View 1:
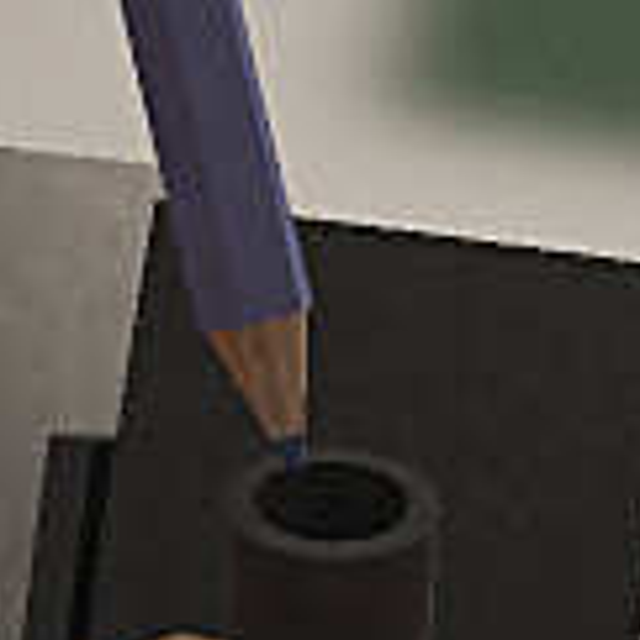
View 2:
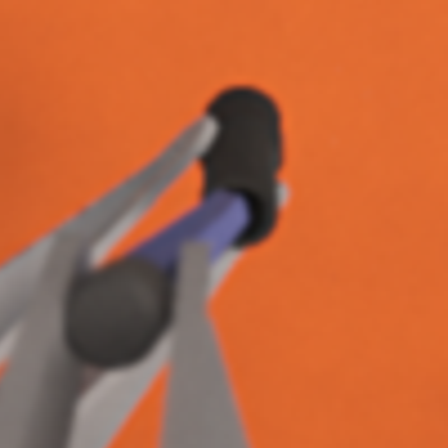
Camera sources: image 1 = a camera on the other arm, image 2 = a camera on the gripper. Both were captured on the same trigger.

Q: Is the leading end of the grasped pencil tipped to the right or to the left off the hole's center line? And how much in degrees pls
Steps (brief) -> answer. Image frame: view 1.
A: Leading end at (296, 470)
30 mm back along its center line: (196, 67)
If it were straight, that would be at (309, 62)
The difference has a component of 119.8 px to the left
At about 14.83 px/mm, that's 119.8 / 14.83 = 8.1 mm
Its tail end leans asin(8.1 / 30) = 16° that way, so its leading end points to the right
Answer: right, 16°

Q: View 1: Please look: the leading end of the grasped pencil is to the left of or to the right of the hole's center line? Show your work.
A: Leading end at (296, 470), hole at (331, 499)
Gap along the axis ≈ 1.9 mm
Pushed straight in, it lands at (296, 493)
Its miss has a component of 35.8 px to the left
Scale that way ≈ 13.71 px/mm
Offset = 35.8 / 13.71 = 2.6 mm
Answer: left

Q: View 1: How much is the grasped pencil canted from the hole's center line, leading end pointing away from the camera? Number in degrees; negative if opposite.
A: -16
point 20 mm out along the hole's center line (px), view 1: (341, 240)
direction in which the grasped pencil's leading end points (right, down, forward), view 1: [0.23, 0.96, 0.15]
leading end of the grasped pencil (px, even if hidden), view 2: (230, 208)
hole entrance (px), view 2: (238, 214)
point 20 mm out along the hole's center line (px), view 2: (236, 264)
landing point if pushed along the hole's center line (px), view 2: (230, 204)

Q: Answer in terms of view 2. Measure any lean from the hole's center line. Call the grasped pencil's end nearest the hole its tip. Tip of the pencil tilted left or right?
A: Right

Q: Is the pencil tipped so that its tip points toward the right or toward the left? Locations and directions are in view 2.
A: Its tip points toward the right.
